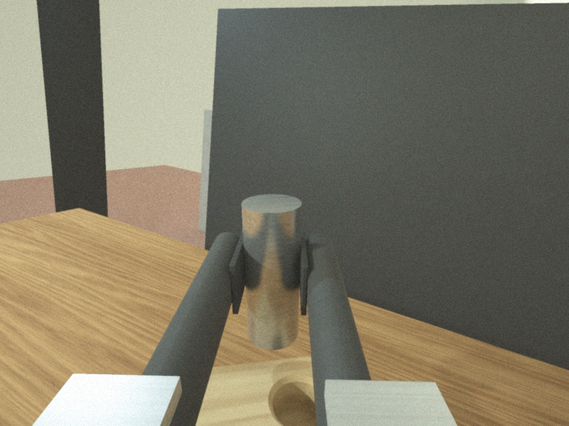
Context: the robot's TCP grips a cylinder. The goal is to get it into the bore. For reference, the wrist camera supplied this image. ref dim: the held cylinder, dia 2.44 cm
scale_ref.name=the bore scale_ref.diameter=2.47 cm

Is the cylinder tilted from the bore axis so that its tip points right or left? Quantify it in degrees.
Right, 6 degrees
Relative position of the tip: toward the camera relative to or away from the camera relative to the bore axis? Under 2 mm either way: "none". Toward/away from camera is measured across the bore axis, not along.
Away
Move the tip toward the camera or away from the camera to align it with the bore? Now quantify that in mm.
Toward, 22.5 mm
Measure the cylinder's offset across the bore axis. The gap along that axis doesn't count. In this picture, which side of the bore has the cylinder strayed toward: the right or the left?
It has strayed toward the left.
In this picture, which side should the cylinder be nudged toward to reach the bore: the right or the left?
It should be nudged toward the right.
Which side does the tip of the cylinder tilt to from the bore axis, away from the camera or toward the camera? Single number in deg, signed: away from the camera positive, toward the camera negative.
4
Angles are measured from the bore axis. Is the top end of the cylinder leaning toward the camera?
Yes
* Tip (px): [273, 330]
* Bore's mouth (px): [302, 401]
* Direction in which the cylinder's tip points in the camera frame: [-0.01, 0.94, 0.35]
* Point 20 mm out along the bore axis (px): [309, 363]
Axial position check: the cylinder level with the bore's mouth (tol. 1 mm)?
No
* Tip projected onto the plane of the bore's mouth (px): [269, 355]
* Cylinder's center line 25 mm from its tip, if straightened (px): [279, 284]
